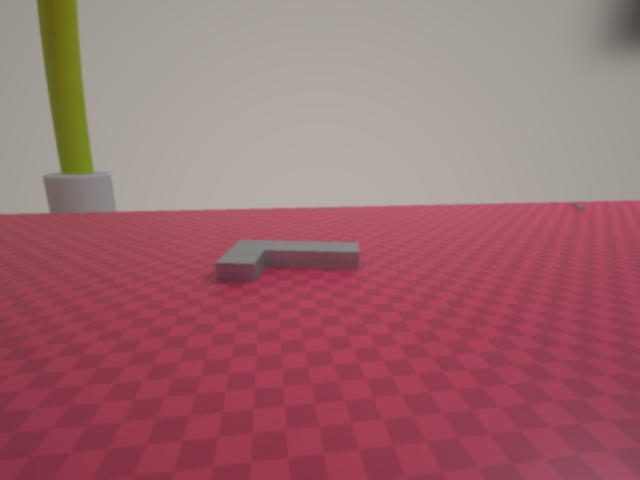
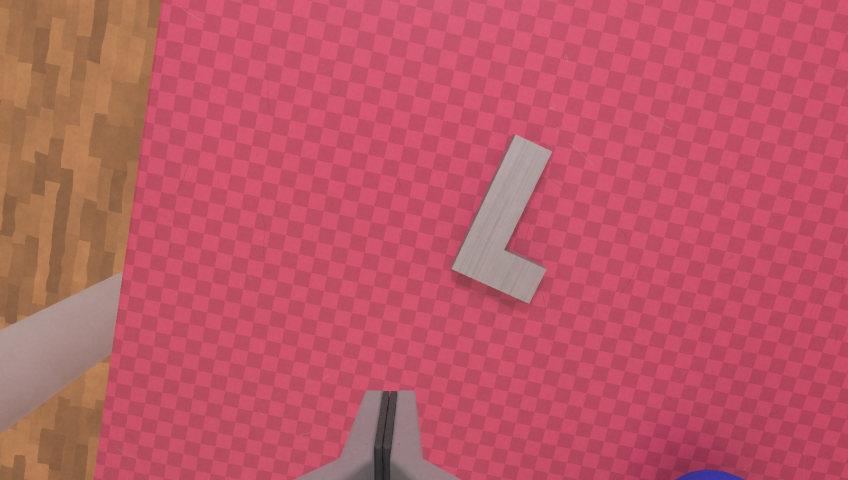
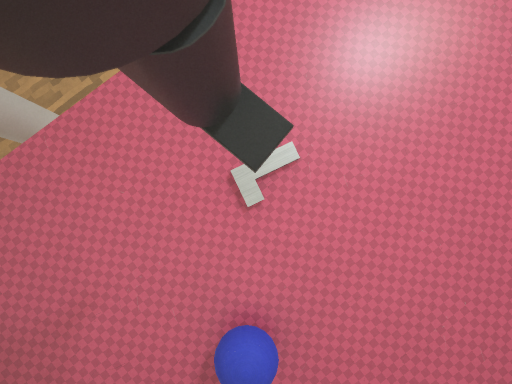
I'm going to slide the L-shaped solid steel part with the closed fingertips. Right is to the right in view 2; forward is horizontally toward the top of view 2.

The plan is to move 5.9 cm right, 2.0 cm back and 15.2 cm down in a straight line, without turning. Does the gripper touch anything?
No
